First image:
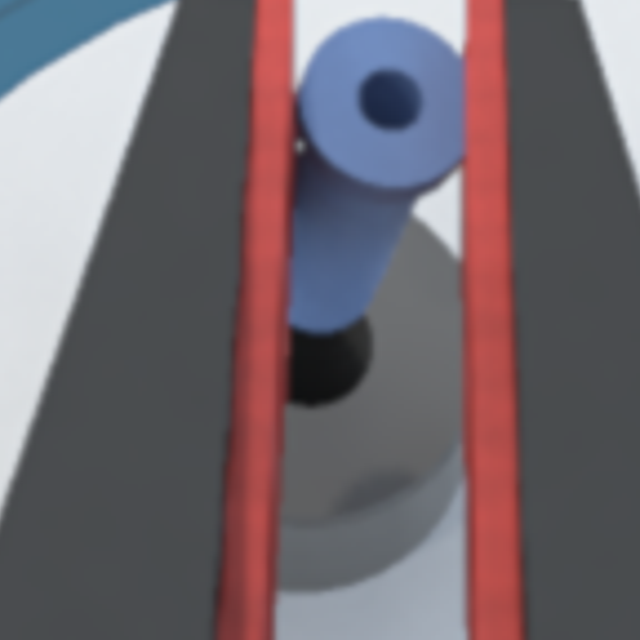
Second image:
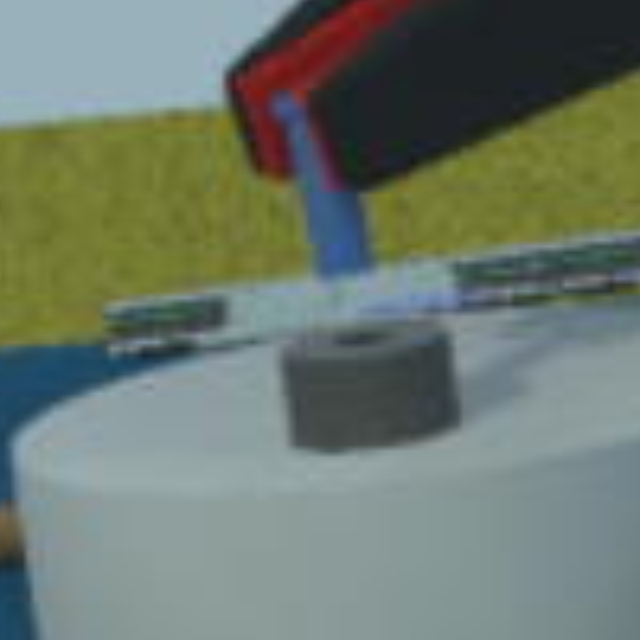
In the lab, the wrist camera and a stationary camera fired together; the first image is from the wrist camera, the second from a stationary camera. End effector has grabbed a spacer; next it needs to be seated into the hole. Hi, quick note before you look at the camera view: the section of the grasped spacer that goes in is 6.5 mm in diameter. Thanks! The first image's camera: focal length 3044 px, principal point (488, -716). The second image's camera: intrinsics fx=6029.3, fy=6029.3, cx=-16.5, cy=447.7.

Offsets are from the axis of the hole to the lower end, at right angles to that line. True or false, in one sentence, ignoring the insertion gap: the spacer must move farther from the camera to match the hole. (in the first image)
False, it must not move farther from the camera.
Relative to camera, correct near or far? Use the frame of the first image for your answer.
Near
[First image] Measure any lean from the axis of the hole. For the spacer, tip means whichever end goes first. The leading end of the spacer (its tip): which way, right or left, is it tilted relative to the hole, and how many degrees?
Left, 7°
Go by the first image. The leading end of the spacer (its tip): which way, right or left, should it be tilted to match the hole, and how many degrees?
Right, 7°
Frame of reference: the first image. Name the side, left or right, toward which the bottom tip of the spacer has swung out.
left
